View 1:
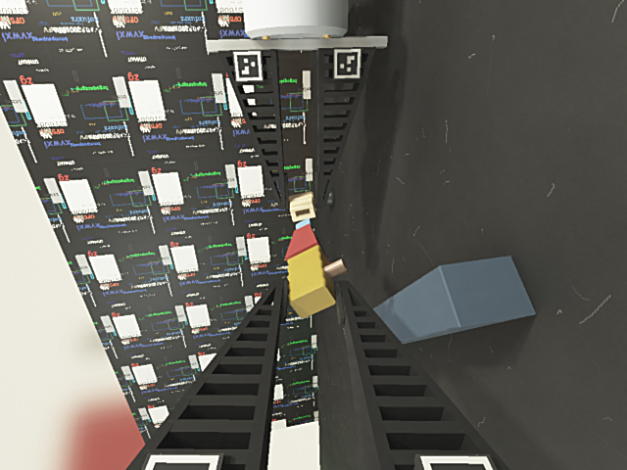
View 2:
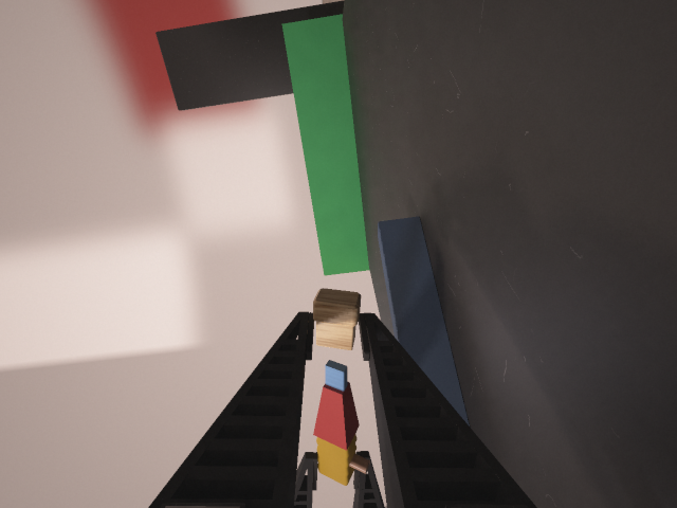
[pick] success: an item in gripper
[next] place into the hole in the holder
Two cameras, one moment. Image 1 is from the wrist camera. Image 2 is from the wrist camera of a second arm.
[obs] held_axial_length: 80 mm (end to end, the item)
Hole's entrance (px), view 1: x=302, y=212
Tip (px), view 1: x=303, y=223
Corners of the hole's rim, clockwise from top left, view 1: x=294, y=211, x=309, y=208, x=310, y=214, x=296, y=217
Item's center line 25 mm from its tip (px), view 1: x=306, y=242
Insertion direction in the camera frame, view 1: [-0.03, -0.44, 0.90]
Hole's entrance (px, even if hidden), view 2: x=336, y=341
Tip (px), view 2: x=336, y=365
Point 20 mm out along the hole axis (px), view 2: x=334, y=374
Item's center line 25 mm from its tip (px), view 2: x=336, y=402
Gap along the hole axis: 15.6 mm
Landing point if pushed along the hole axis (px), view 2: x=337, y=339
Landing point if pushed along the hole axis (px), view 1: x=303, y=214
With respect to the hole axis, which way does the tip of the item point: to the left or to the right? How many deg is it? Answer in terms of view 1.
Left, 2 deg
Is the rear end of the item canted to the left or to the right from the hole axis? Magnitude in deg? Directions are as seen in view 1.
Right, 2 deg
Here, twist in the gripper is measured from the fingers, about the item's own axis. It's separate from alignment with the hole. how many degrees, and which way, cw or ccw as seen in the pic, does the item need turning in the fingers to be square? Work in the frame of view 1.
30° cw
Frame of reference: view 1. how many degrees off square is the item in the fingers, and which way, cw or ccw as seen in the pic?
30° ccw
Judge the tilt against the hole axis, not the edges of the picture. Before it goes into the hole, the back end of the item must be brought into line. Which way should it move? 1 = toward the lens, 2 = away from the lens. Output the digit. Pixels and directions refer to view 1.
1
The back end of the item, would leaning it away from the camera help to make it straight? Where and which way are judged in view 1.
No
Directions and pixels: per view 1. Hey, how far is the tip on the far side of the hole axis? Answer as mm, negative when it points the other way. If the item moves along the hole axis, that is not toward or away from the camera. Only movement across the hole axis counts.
1.3
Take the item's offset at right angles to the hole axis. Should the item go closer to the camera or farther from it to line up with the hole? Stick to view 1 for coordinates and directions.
Closer
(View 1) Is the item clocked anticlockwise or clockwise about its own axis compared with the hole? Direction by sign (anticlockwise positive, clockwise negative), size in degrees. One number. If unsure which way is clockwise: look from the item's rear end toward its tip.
16
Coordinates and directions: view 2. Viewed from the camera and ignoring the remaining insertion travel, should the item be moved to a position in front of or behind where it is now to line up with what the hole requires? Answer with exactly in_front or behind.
in_front
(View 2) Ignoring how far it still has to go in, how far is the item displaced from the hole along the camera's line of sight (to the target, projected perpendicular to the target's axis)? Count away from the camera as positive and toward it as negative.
+1.3 mm
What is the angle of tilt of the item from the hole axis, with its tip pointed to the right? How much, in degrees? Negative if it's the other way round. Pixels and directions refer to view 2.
-2
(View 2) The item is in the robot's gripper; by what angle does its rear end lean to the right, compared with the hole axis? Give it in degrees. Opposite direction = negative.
2
